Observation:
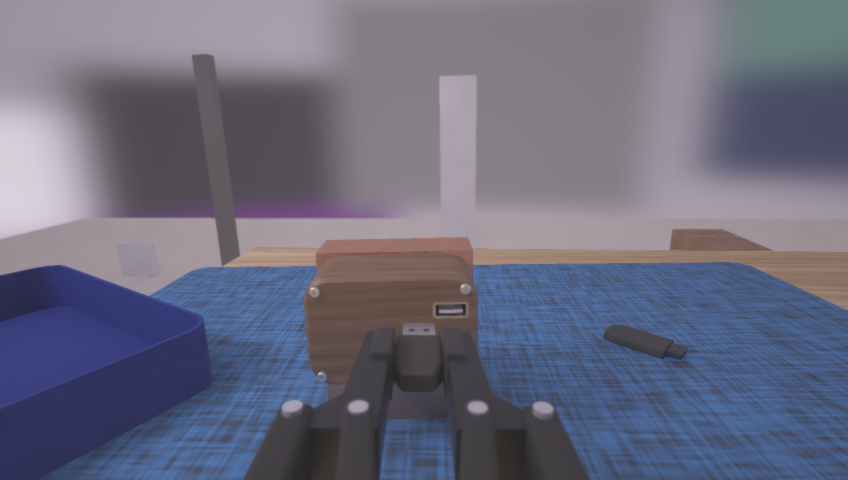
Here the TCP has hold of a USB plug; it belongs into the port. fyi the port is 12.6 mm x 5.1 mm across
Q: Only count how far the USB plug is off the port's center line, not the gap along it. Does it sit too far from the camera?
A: No.

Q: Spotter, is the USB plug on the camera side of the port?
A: Yes

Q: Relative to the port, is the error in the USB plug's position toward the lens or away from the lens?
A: Toward the lens

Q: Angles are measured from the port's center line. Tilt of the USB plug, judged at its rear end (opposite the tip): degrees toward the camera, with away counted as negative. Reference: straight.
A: -2°

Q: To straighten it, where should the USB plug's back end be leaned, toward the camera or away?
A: It should be leaned toward the camera.

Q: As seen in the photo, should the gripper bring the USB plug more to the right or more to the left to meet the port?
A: It should bring it more to the right.
